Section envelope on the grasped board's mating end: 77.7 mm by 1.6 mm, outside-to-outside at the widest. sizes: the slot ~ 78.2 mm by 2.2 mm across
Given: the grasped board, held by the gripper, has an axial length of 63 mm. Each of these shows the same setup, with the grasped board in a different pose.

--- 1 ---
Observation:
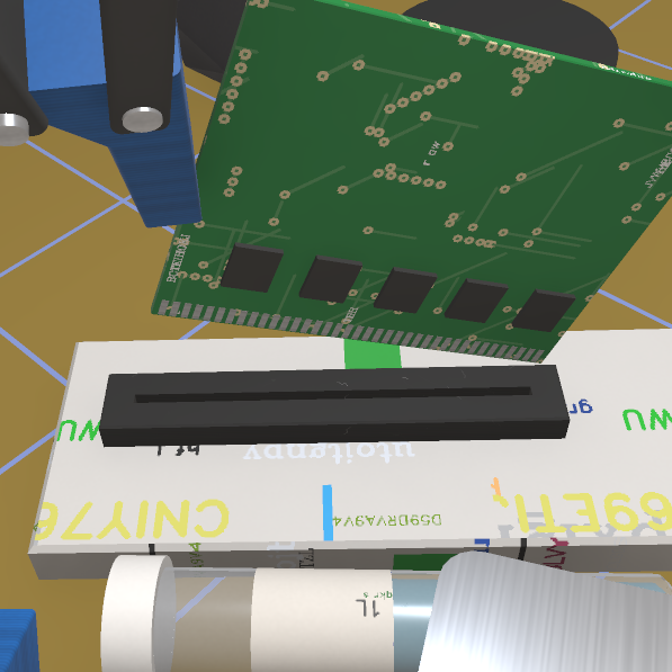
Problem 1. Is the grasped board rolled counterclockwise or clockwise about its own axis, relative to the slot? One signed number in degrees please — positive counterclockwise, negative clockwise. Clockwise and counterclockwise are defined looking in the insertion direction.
+8
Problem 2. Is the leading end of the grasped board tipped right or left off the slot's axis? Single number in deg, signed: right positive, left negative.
-20
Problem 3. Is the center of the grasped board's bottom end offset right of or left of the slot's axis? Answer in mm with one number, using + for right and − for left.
+5.1
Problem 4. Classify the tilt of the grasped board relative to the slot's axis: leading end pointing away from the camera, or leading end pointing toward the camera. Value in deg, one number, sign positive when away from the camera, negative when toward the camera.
+1
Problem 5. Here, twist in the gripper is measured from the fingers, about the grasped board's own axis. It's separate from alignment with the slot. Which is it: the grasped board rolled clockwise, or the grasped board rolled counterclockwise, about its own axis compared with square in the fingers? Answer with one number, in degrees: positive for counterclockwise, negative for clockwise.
-1
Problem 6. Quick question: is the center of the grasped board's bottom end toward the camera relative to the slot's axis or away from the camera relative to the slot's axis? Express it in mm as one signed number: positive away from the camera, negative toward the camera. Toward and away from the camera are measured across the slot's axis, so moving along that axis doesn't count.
-0.1
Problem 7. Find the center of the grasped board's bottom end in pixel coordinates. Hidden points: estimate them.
(358, 337)
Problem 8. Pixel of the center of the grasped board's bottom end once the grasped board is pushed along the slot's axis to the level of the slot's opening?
(357, 395)

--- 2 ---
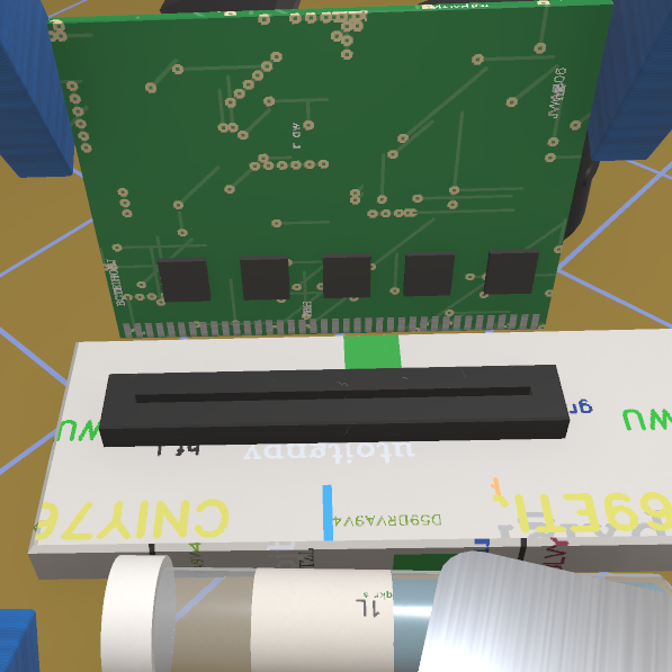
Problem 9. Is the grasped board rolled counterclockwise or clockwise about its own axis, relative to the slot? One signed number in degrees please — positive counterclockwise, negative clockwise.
0
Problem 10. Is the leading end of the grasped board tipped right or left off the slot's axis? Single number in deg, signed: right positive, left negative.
0
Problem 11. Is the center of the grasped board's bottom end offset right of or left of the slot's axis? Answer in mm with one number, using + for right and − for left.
0.0
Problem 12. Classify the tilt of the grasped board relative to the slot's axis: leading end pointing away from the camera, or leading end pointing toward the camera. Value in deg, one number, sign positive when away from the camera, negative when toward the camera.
0
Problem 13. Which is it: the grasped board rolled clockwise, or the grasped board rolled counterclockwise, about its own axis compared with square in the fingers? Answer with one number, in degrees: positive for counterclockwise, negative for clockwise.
0
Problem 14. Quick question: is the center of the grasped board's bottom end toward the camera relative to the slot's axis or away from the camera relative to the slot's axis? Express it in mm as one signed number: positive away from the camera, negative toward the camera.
0.0
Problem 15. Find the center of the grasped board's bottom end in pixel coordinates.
(330, 331)
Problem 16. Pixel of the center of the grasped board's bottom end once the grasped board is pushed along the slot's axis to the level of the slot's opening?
(331, 394)

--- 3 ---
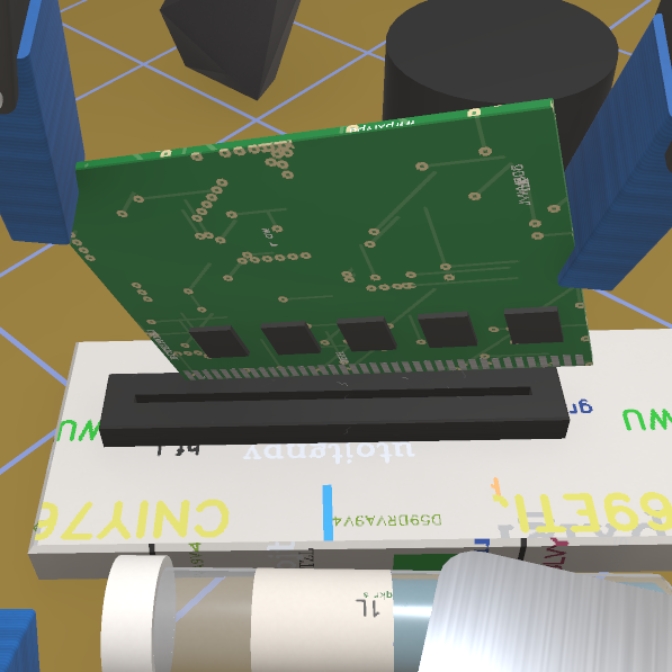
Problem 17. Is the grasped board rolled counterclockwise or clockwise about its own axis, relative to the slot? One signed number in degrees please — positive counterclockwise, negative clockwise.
-11
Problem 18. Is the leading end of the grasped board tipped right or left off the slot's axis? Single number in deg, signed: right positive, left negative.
+16
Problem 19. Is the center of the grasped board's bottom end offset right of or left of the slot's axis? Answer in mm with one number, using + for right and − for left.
+8.1
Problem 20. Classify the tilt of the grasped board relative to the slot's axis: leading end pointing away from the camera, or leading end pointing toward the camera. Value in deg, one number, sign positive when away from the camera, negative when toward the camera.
+12
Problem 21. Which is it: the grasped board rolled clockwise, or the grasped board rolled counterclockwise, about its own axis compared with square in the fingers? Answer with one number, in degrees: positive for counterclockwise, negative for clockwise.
-7
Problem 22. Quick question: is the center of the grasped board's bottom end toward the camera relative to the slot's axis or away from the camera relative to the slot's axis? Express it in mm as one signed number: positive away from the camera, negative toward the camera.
-3.4
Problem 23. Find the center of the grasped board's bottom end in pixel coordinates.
(374, 370)
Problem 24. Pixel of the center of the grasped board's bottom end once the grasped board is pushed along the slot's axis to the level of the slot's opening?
(372, 408)

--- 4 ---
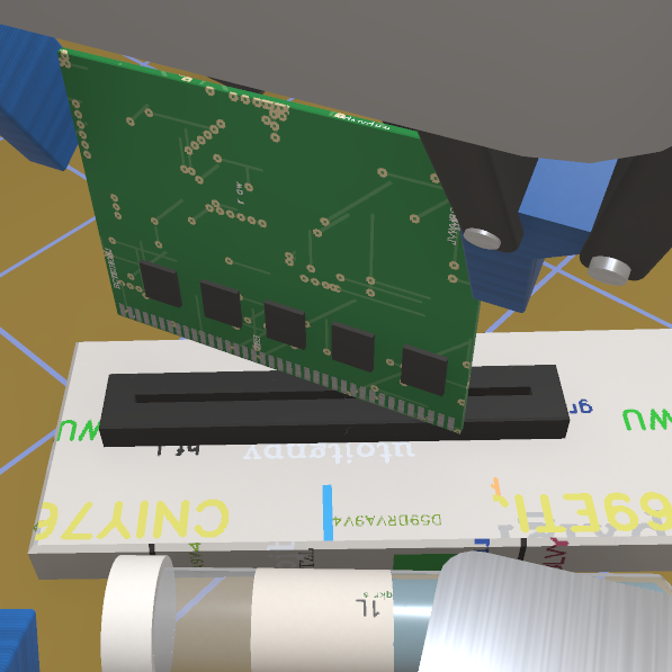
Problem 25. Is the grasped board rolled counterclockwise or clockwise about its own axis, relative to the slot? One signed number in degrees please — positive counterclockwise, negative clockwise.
-27
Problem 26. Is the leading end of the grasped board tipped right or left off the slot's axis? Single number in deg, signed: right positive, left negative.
0
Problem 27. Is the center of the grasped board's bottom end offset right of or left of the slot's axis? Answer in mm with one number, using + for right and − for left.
-10.3
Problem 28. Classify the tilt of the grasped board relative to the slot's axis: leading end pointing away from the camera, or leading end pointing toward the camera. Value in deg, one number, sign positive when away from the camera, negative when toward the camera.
0
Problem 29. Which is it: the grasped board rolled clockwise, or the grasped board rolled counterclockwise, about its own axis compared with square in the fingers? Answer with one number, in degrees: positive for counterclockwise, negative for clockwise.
0
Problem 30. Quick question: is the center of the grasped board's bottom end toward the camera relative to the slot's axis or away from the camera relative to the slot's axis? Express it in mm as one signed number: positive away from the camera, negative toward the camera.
+7.6
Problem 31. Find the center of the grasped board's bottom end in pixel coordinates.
(278, 368)
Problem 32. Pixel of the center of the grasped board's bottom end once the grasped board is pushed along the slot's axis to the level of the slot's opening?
(278, 368)

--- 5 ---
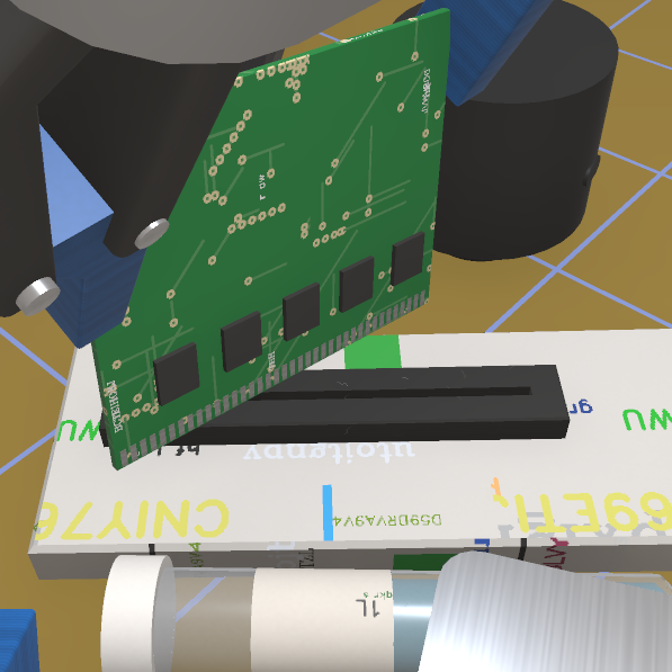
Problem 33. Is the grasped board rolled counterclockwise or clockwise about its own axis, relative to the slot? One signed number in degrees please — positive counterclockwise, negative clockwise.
+41
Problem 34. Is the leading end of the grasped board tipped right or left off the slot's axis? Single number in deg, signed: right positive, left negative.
-1
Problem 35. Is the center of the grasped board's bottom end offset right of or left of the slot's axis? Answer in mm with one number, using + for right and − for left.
-8.6
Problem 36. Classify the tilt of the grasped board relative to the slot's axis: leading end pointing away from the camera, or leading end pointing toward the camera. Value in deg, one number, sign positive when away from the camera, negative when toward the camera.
-9
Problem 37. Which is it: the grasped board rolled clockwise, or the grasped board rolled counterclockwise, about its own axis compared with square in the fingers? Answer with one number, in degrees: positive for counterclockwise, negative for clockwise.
-4
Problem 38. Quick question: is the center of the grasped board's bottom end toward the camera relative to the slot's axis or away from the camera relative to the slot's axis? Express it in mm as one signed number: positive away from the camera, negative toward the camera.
+0.5
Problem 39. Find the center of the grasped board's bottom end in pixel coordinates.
(286, 376)
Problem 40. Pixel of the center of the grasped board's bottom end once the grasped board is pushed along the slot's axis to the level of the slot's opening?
(287, 394)
